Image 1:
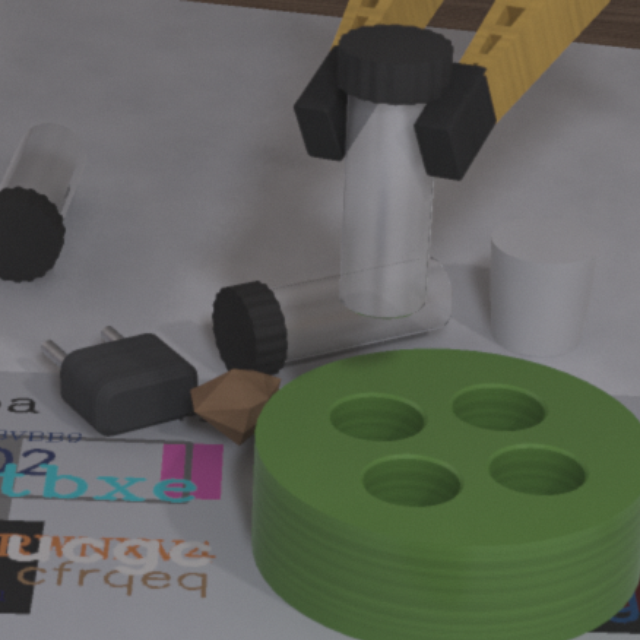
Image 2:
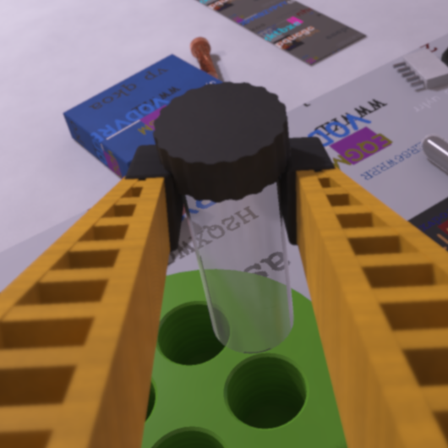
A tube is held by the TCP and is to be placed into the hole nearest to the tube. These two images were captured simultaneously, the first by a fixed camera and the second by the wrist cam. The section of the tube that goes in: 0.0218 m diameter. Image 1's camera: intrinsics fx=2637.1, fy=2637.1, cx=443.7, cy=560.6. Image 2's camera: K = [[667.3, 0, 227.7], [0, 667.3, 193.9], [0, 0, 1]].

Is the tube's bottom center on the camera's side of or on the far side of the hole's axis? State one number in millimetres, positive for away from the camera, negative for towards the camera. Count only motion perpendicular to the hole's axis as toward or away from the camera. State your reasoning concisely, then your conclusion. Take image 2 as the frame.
Image 2: bottom at (253,320), hole at (266,389)
Image 1: bottom at (382,301), hole at (377,416)
Let g be the gap along the axis, d the offset away from image 2's camera, and s the offset to the right in image 2
s ≈ 0.1 mm
In image 2 it looks 18.0 mm out along the axis: 0.52 g + 0.86 d = 18.0
In image 1 it looks 28.7 mm out along the axis: 0.88 g - 0.45 d + 0.17 s = 28.7
Solving: g = 33.1 mm, d = 0.9 mm
Answer: 0.9
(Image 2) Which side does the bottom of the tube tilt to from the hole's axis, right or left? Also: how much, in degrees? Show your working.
Bottom at (253,320)
50 mm back along its center line: (230,183)
If it were straight, that would be at (227,183)
The difference has a component of 2.7 px right
At about 4.58 px/mm, that's 2.7 / 4.58 = 0.6 mm
Its top leans asin(0.6 / 50) = 1° that way, so its bottom points left
Answer: Left, 1°
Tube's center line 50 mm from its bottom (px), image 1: (392,112)
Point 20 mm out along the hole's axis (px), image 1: (381,347)
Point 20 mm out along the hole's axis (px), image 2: (258,352)
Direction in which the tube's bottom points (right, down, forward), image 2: [0.13, 0.73, 0.67]
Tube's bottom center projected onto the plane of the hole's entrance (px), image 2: (265,386)
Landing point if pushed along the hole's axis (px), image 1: (375,418)
